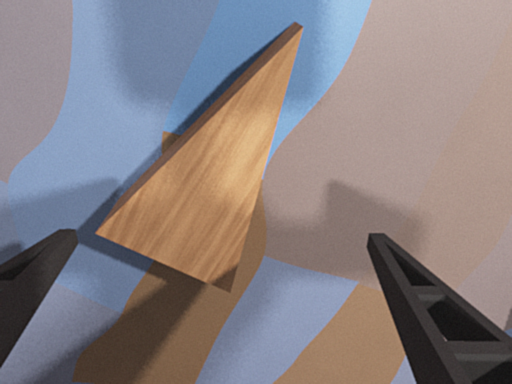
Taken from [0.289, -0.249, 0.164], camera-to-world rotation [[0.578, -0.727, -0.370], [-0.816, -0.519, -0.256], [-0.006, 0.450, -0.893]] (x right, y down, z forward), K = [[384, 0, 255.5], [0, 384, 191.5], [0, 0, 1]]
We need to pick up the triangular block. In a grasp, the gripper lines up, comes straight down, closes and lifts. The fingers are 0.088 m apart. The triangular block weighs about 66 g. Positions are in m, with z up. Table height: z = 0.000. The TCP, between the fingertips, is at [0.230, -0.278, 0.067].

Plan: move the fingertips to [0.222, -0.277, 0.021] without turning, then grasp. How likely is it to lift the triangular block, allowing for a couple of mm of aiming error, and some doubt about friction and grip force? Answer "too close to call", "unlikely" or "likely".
likely
